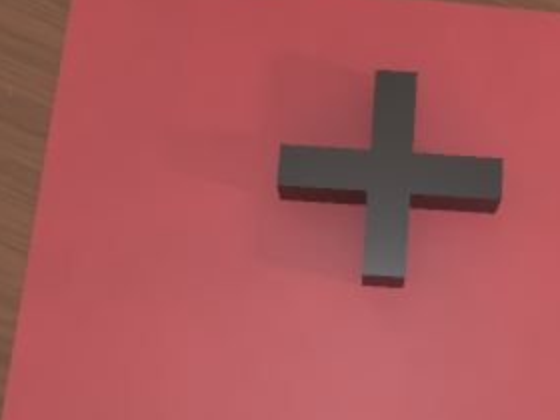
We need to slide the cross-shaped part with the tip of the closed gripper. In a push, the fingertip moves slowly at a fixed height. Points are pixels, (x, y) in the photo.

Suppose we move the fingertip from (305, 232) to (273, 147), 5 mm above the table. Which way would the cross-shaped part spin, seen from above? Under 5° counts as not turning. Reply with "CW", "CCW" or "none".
CW
